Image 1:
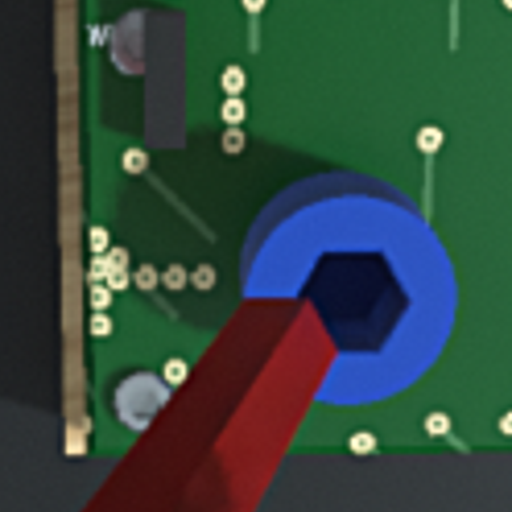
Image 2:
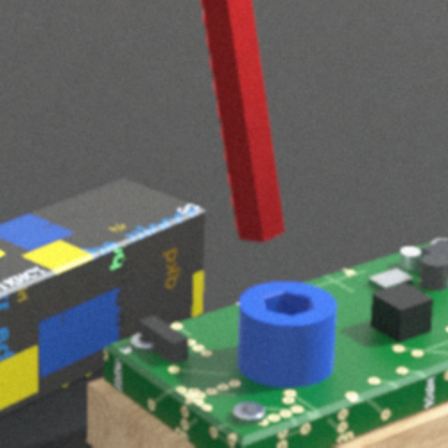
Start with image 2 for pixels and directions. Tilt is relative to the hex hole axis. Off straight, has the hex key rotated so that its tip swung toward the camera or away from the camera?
Away from the camera
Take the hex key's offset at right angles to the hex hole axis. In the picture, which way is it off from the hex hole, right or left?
left
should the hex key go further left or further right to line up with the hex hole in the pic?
further right
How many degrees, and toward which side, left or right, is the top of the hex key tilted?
9 degrees, left
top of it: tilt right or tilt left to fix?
right
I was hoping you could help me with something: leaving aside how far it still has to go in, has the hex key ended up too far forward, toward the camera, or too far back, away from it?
forward
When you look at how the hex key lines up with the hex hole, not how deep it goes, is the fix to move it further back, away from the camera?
Yes
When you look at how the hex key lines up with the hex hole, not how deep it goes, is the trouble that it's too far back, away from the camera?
No
